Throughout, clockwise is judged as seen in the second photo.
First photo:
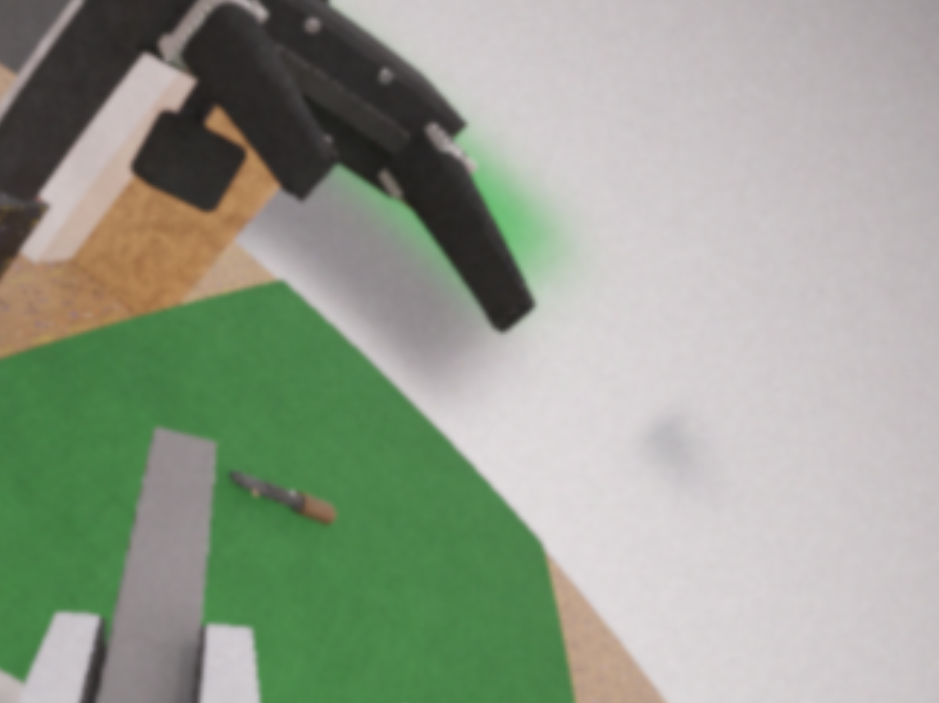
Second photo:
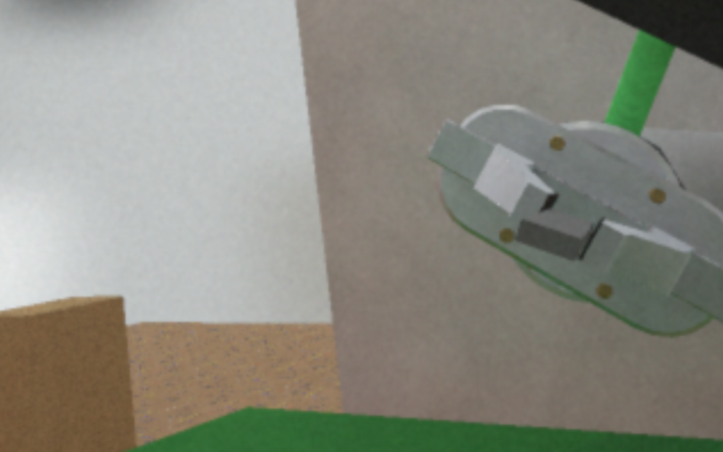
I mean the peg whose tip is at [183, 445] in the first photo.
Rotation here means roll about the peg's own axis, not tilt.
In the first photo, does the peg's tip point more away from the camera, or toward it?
away
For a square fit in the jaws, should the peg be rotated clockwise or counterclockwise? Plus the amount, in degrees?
clockwise, 11°
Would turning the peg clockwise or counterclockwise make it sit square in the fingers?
clockwise
